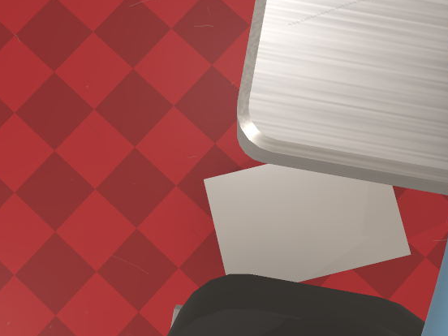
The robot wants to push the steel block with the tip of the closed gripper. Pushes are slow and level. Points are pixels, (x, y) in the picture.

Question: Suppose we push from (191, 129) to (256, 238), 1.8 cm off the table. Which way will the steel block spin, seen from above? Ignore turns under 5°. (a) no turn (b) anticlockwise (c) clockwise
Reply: b
